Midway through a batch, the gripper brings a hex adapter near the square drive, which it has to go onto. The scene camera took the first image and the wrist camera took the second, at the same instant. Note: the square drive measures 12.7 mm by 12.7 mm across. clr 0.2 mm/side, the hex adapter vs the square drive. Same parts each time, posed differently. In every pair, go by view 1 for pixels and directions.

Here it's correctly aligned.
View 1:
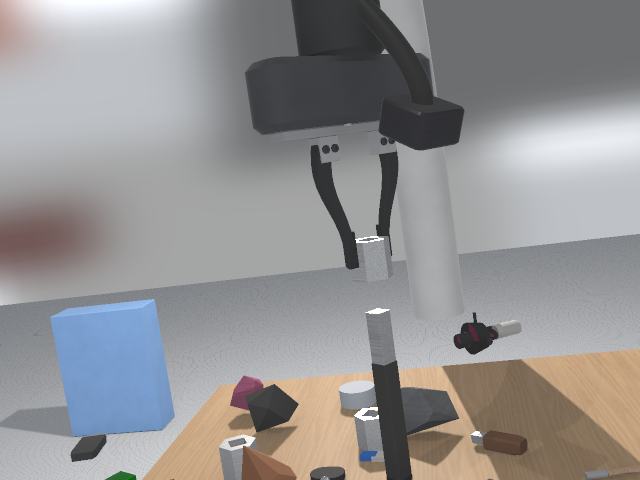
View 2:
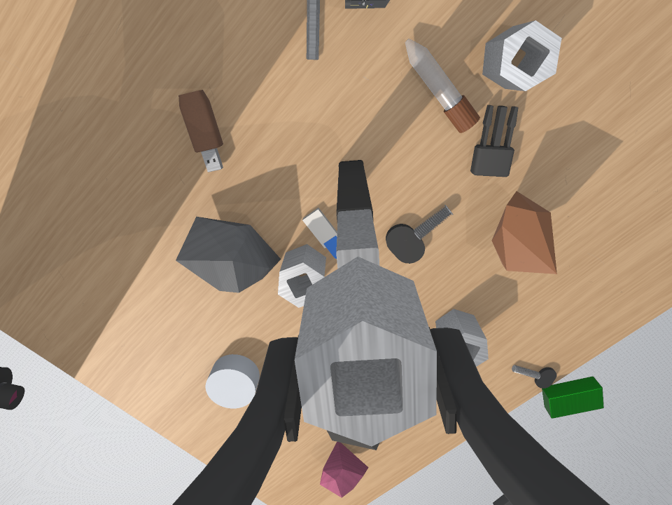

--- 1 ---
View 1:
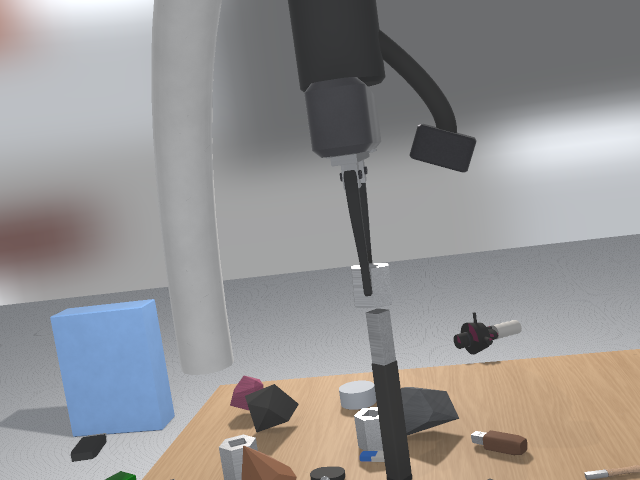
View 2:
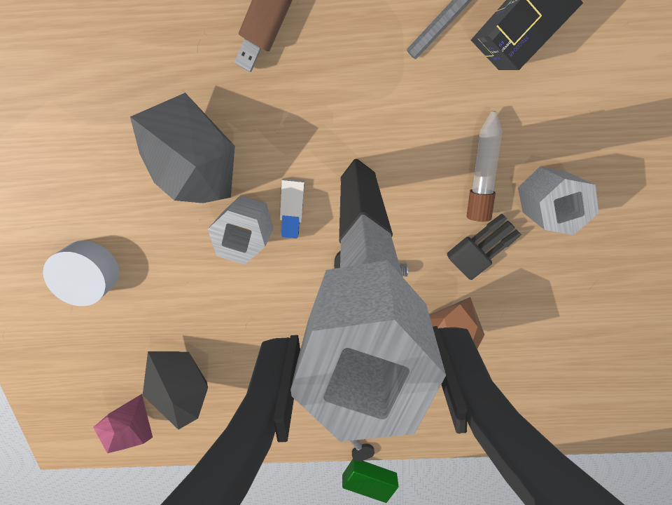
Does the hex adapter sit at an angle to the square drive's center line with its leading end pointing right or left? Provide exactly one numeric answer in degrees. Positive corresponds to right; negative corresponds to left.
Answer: -3
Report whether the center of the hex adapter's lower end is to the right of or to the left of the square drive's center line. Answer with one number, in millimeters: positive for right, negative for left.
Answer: -2.6
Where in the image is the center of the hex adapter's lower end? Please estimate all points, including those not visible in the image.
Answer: [372, 304]
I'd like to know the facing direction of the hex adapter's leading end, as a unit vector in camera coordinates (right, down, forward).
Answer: [0.09, 0.99, 0.08]
